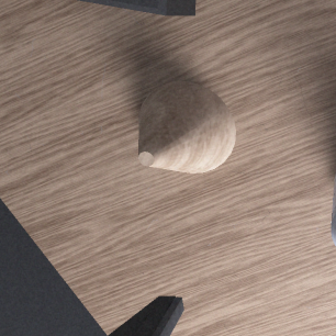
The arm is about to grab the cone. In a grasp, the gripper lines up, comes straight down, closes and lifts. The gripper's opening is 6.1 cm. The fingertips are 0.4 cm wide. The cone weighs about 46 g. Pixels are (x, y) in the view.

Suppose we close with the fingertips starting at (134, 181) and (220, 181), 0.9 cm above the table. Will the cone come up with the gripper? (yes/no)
no
